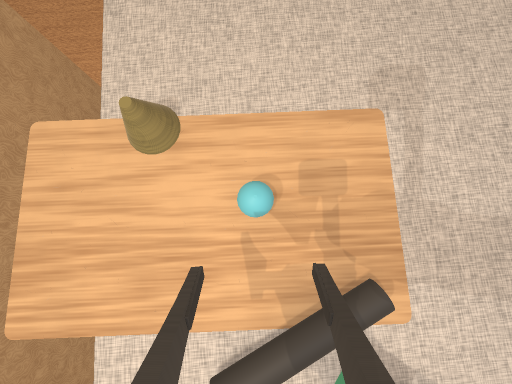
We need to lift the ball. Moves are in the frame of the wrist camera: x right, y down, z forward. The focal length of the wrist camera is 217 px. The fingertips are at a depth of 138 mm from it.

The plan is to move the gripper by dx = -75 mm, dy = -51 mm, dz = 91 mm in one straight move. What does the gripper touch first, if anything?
Nothing

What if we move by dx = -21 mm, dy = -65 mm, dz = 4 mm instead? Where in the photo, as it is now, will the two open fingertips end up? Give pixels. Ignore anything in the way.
[173, 169] and [278, 167]

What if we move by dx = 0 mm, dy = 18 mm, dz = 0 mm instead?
[203, 299] and [312, 296]

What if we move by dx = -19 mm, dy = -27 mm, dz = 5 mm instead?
[177, 226] and [282, 223]

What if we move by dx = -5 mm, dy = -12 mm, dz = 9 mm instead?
[199, 248] and [300, 245]
